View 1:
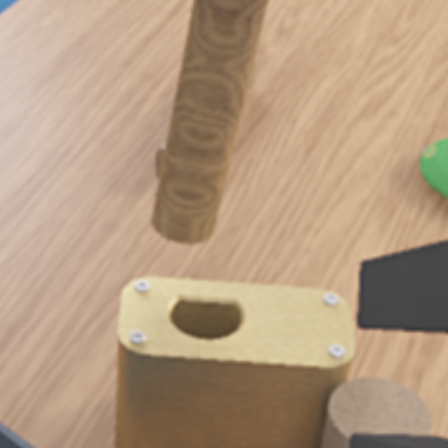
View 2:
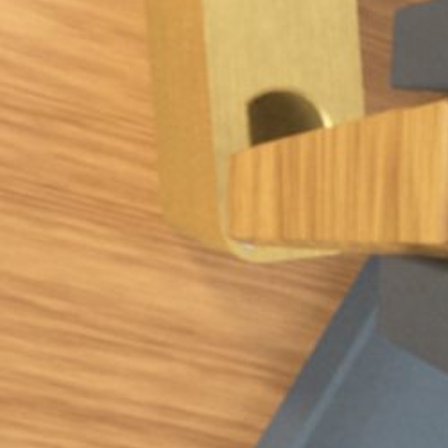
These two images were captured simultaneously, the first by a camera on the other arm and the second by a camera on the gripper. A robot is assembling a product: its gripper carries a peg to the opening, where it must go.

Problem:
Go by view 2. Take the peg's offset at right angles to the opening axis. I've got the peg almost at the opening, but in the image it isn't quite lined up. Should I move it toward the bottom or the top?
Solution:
top

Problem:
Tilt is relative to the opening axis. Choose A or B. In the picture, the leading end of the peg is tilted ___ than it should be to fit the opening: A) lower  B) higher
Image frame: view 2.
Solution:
A

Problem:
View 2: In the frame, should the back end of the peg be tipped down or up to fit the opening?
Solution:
down

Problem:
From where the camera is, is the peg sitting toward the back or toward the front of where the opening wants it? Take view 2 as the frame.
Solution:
front

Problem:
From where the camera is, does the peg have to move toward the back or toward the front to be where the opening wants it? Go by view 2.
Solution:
back

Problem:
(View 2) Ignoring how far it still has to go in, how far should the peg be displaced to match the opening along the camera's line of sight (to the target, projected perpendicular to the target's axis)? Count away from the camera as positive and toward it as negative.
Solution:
+11.0 mm

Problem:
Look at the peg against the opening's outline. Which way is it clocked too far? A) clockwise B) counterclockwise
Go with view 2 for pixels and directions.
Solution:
A

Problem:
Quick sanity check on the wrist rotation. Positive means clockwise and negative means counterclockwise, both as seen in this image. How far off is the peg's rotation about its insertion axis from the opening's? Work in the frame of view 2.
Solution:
8°

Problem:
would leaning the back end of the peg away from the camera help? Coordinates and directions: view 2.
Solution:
yes

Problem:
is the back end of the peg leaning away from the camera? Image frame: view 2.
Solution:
no
